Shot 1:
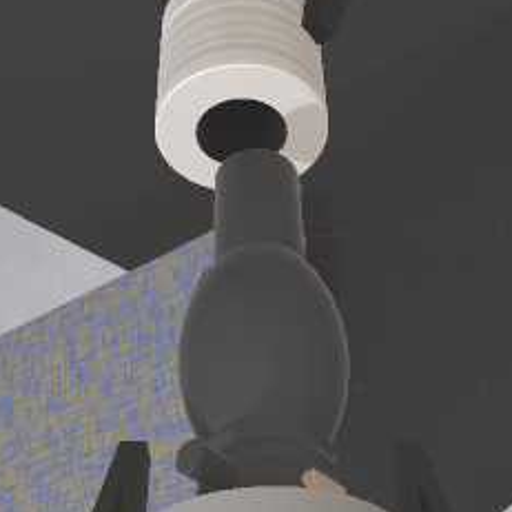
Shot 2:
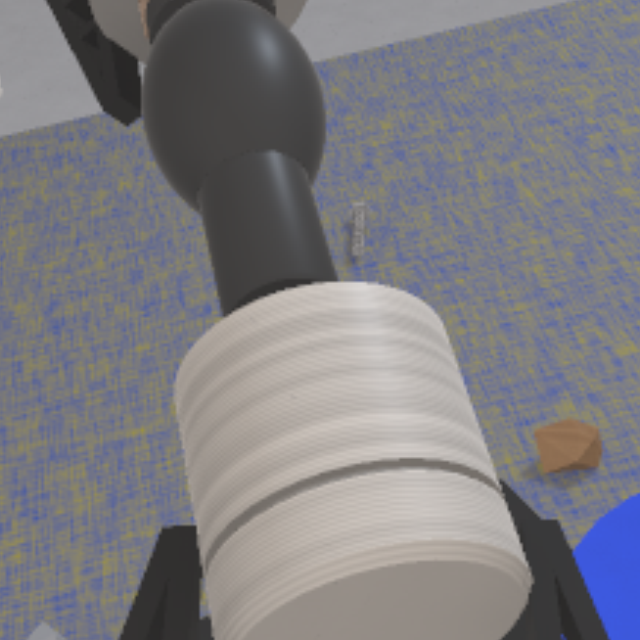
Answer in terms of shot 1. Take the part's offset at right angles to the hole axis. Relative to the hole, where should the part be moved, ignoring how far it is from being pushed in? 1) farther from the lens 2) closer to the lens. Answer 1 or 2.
2
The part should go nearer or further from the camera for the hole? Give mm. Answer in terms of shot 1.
Nearer, 1.0 mm.
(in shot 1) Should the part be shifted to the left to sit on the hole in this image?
Yes
